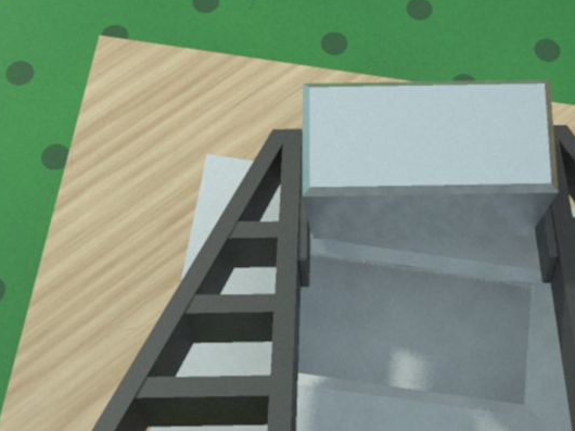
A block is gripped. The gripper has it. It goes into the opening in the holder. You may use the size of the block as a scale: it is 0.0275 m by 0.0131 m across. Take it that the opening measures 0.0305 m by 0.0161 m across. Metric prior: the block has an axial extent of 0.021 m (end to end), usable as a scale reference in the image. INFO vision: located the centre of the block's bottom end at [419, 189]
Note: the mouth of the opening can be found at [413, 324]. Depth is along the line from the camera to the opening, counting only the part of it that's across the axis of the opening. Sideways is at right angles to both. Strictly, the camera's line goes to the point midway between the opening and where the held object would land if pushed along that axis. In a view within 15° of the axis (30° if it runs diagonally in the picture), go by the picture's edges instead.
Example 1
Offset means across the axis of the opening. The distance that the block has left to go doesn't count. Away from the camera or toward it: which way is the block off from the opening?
away
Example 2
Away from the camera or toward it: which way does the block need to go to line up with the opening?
toward
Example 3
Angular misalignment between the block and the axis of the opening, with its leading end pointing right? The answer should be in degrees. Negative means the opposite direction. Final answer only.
2.0
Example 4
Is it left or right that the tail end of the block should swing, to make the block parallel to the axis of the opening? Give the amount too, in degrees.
2.0° right
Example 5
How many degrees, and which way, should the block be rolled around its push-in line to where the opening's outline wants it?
8.4° clockwise.
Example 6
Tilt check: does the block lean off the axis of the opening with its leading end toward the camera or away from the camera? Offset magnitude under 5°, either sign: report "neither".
away
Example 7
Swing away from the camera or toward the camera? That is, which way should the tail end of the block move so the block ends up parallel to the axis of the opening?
away
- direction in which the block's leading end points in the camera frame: [0.00, 0.27, 0.96]
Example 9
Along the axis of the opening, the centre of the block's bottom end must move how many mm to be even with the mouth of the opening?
Unclear when looking along the axis: probably 0 to 7 mm. A look from the side would help.
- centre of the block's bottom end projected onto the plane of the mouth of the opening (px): [415, 202]
